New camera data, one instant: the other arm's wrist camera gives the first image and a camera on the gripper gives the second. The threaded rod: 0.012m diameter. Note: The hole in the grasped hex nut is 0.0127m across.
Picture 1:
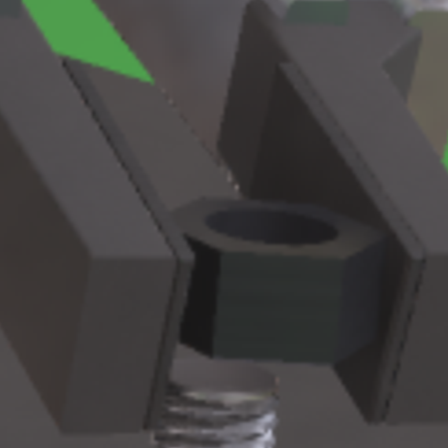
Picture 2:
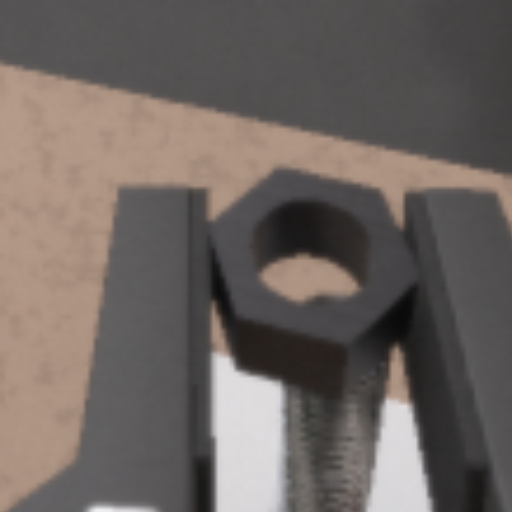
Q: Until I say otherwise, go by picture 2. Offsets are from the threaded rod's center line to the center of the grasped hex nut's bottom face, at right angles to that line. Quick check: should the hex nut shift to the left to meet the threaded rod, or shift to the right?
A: It should shift to the right.
